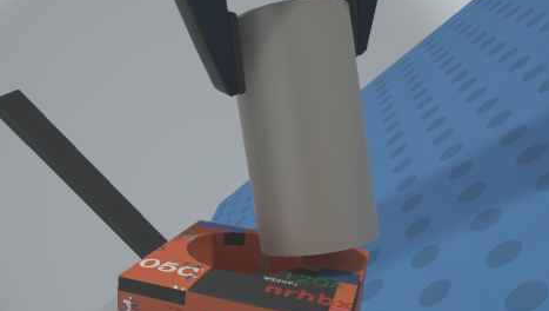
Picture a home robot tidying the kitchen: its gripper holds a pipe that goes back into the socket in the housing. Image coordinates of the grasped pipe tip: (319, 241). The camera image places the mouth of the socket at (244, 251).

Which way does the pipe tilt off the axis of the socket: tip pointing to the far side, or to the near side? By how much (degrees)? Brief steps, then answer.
If it were straight, the pipe would be seen about 72° from end-on
It's seen about 79° from end-on
Its back end leans 79 - 72 = 7° to the far side, so its tip points to the near side
=> near side, 7°
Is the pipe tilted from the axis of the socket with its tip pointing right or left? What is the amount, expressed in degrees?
right, 15°
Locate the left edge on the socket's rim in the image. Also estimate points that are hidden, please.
(187, 244)
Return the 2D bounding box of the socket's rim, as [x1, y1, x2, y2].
[186, 232, 303, 273]
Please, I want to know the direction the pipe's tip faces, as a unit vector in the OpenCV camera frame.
[0.16, 0.98, 0.11]
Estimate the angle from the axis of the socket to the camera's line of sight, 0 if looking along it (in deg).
70°
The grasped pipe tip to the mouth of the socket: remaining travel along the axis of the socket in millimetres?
4.9 mm
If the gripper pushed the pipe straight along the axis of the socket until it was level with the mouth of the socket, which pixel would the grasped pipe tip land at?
(317, 258)
